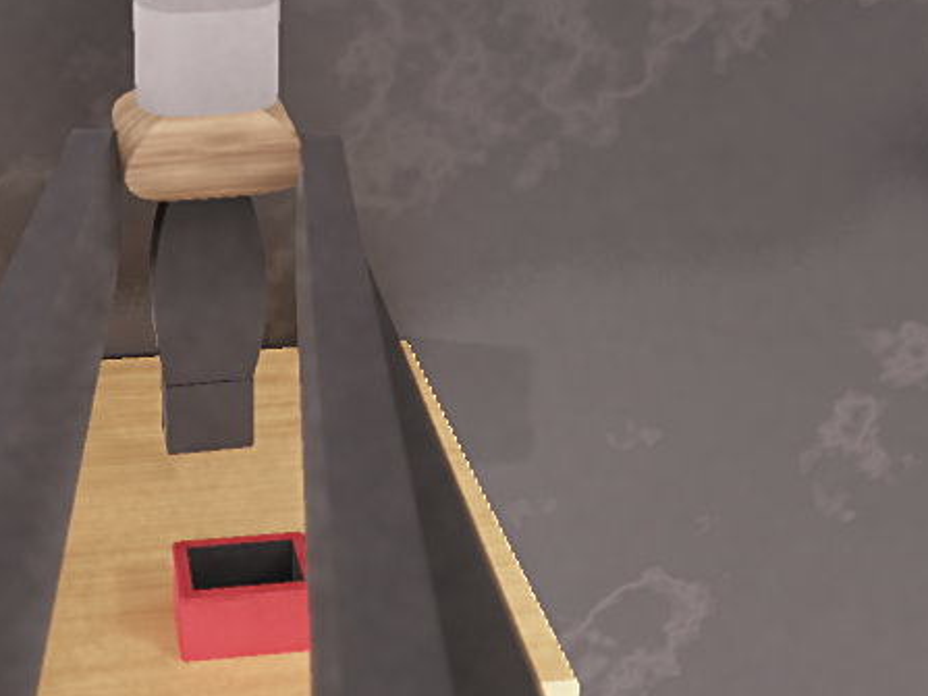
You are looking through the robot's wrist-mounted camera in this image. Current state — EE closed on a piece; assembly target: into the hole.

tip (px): x=207, y=438
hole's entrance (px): x=244, y=564
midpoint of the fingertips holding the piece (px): x=208, y=182
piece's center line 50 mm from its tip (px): x=206, y=77
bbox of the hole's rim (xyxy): [185, 538, 304, 591]
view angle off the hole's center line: 50.0°
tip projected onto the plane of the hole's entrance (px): x=207, y=454
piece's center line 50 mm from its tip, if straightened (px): x=207, y=73
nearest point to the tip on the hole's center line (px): x=244, y=546

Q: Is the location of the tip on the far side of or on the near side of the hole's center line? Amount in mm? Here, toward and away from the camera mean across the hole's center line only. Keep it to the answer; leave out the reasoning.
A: far side, 20.0 mm

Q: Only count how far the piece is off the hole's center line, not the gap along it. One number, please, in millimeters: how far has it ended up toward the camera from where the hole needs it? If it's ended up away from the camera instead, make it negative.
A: -20.0 mm

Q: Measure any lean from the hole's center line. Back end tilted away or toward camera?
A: toward

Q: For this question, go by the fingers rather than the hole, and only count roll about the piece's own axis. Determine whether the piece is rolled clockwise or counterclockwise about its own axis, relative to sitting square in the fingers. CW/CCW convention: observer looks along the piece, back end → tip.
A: counterclockwise
